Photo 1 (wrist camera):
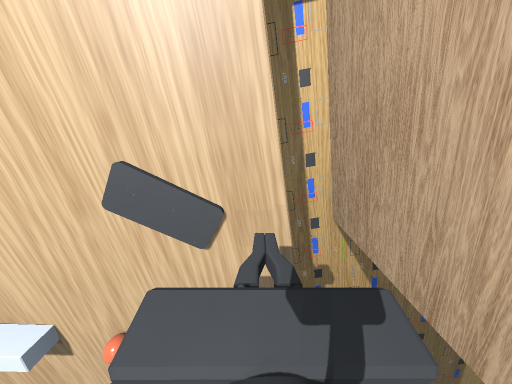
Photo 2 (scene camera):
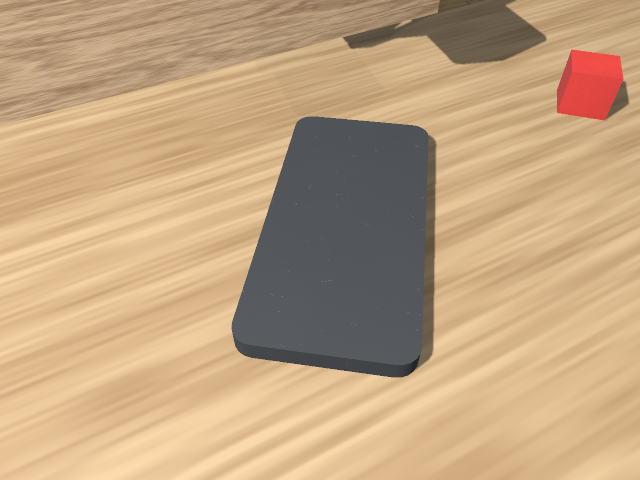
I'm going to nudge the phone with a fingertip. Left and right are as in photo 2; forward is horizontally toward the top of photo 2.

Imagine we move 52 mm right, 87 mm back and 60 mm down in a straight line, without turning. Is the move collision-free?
Yes
